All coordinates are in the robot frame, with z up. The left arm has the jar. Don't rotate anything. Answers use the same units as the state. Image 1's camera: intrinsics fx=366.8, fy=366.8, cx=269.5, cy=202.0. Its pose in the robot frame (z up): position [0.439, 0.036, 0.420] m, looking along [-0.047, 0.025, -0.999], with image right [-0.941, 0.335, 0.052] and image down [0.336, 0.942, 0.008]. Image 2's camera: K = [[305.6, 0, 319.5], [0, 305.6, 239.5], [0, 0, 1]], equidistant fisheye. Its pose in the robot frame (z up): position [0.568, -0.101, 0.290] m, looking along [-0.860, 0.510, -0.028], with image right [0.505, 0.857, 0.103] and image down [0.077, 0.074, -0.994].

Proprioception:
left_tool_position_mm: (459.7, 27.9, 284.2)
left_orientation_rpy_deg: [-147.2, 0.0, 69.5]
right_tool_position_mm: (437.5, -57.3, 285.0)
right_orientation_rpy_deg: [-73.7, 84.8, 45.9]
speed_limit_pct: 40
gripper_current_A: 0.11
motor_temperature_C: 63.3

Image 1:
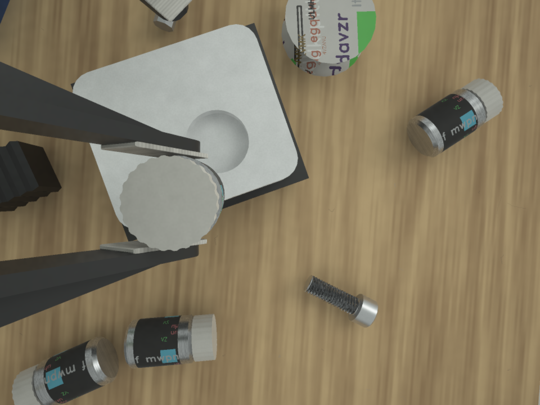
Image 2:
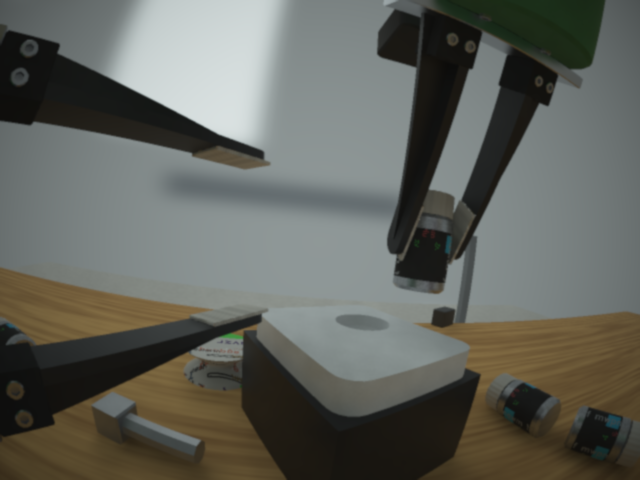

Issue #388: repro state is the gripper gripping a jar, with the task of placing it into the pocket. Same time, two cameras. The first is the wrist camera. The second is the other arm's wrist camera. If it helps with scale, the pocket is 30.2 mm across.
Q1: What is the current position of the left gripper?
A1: (459.7, 27.9, 284.2)
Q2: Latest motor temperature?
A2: 63.3 C
